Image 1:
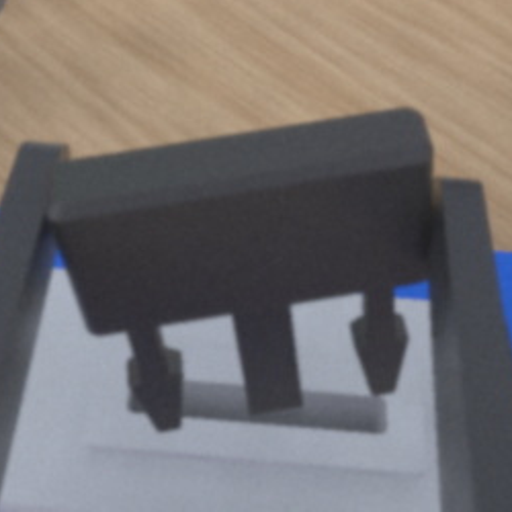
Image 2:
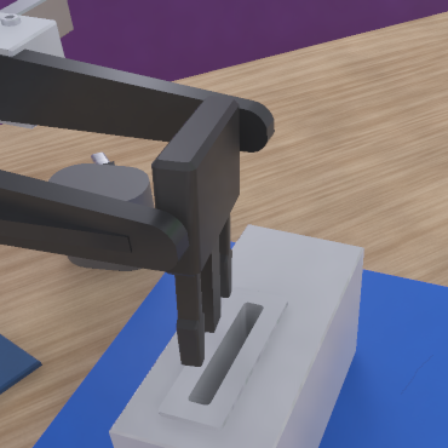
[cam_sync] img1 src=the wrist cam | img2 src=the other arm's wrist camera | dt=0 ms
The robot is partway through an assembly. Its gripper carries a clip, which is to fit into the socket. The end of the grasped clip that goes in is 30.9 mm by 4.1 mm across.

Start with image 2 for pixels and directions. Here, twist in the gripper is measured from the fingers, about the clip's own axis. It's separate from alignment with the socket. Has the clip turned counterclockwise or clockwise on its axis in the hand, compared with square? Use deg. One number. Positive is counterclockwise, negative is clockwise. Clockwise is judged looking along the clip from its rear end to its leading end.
10.8
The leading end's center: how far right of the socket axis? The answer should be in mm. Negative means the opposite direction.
-4
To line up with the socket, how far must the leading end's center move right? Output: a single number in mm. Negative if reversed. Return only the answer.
4
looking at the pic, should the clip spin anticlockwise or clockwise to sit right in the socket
clockwise
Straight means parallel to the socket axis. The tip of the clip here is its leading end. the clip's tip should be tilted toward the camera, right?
no
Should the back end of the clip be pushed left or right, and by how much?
Left, 4.2°
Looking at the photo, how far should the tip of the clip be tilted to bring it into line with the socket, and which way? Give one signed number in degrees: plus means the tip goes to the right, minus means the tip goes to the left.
4.2°
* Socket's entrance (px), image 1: [257, 404]
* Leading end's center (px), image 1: [274, 396]
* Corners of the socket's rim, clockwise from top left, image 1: [131, 375], [386, 397], [387, 435], [125, 412]
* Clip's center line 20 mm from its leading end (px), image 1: [259, 295]
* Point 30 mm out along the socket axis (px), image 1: [275, 258]
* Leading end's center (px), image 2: [208, 325]
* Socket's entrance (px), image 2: [228, 349]
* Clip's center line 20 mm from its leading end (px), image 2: [204, 239]
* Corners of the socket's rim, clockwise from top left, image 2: [245, 301], [264, 306], [208, 406], [186, 400]
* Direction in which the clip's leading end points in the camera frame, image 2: [-0.06, 0.80, 0.60]
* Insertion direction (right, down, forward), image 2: [-0.02, 0.70, 0.71]
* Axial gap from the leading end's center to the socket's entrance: 8 mm
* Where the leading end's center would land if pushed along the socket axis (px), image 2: [211, 351]
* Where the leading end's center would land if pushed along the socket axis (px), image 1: [269, 430]
